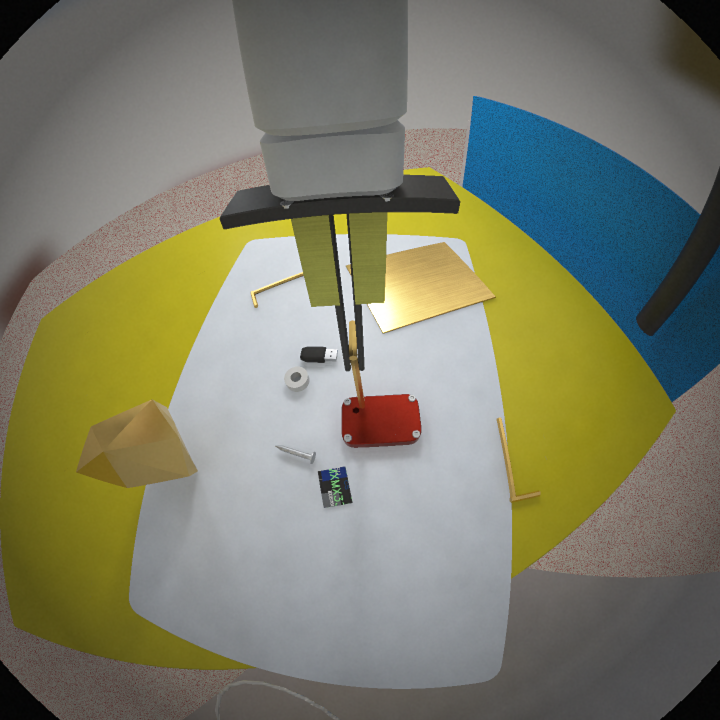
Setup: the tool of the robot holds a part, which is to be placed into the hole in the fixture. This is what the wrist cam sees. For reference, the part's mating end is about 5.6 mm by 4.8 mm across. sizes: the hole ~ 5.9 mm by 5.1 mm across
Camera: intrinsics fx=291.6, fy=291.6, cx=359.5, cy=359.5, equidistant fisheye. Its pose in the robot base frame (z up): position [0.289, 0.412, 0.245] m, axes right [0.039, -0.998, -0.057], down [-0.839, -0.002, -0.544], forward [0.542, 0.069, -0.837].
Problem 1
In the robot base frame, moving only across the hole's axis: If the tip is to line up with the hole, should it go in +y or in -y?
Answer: +y

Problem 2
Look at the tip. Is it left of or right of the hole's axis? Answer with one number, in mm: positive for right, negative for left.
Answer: +6

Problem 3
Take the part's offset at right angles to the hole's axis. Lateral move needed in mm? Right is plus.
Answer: -6 mm

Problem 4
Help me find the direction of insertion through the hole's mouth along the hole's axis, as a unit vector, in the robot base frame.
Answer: [0.00, 0.00, -1.00]

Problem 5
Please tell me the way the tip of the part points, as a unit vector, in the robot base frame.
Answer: [-0.02, -0.03, -1.00]

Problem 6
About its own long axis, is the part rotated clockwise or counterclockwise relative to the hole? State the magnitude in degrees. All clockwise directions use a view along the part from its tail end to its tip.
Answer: Hard to tell from this view: somewhere between 10° clockwise and 30° counterclockwise. A closer look or another angle would help.

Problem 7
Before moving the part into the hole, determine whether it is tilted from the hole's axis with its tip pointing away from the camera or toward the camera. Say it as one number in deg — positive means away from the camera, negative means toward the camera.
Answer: -1

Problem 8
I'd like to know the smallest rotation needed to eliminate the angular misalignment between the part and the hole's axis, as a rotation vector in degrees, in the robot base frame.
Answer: [2, -1, 0]

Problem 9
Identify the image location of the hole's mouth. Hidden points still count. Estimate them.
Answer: (355, 410)

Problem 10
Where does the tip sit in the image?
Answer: (362, 405)

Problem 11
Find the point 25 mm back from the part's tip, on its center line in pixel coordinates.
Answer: (359, 392)

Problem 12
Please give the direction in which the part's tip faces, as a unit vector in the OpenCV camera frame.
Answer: [0.08, 0.56, 0.82]

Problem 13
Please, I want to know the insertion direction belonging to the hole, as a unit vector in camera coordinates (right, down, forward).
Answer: [0.06, 0.54, 0.84]

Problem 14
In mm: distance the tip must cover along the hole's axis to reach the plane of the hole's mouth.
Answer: 6 mm

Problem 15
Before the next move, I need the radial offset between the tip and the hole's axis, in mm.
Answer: 6
